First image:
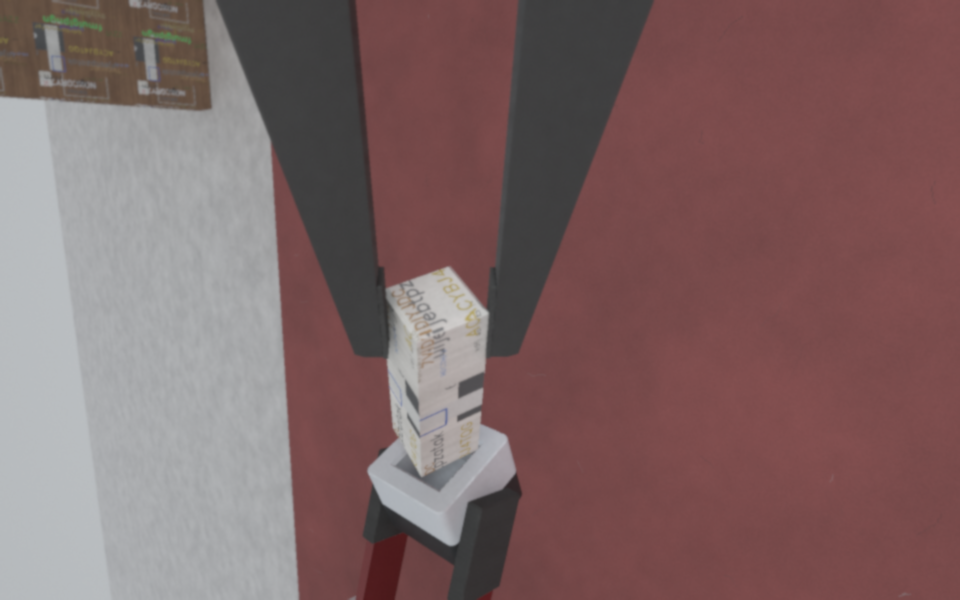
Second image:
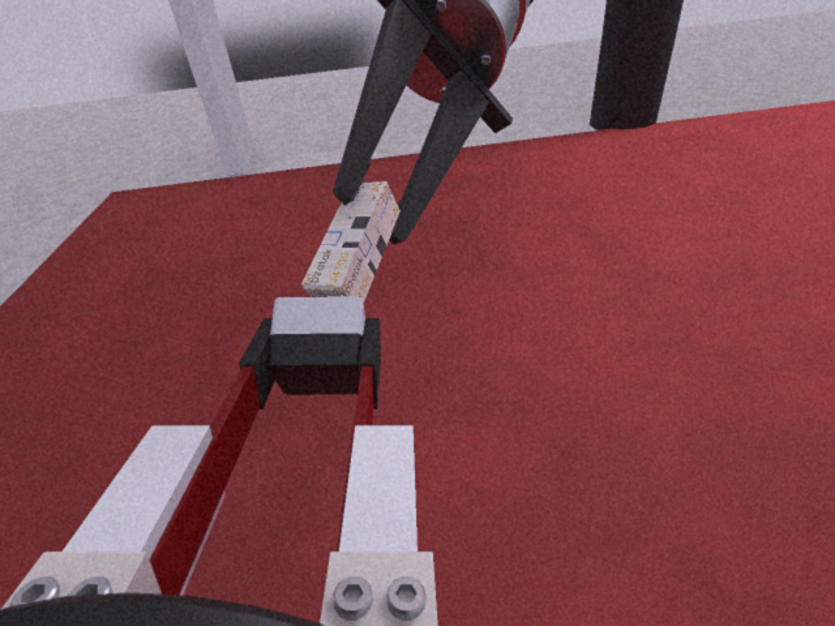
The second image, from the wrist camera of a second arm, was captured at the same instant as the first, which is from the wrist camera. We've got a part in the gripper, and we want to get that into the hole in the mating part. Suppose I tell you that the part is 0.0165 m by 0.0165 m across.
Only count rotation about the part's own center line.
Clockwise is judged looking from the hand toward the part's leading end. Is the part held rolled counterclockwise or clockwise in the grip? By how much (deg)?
28° counterclockwise
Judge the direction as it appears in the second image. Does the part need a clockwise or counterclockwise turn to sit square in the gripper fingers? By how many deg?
28° counterclockwise
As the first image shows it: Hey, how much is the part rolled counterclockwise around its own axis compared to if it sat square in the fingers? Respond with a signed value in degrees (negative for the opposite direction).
28
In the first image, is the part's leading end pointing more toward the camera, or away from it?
away
